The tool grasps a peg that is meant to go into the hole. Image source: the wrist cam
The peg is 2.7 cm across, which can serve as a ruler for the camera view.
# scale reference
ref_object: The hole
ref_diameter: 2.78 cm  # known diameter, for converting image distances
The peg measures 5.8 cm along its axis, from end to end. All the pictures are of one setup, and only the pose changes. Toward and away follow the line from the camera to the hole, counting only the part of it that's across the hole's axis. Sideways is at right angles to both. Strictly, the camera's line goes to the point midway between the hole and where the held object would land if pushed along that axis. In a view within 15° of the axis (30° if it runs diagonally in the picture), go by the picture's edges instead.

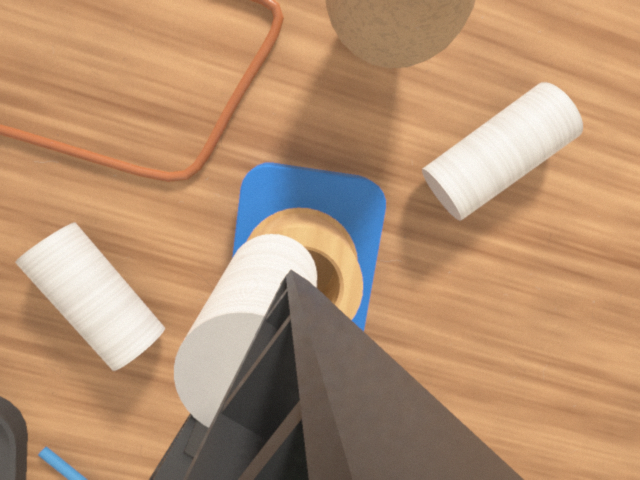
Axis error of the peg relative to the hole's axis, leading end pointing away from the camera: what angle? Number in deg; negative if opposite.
-3
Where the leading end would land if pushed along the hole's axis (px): (275, 260)
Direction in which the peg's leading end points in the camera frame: [0.00, -0.26, 0.97]

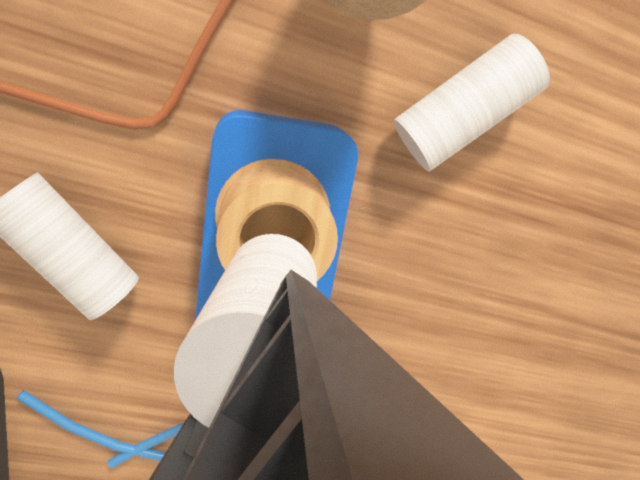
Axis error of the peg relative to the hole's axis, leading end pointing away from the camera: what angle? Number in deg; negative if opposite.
7
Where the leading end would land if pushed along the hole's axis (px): (268, 242)
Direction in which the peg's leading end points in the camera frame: [0.00, -0.26, 0.97]

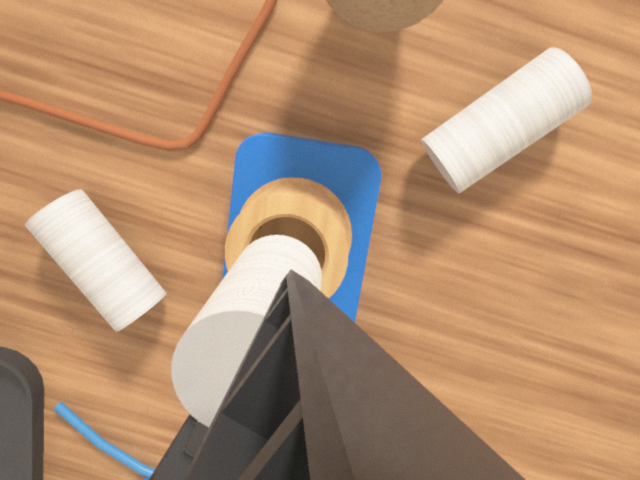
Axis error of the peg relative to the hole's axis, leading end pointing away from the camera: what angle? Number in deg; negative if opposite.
0
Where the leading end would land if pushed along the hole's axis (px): (286, 255)
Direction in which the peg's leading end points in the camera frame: [0.04, -0.25, 0.97]
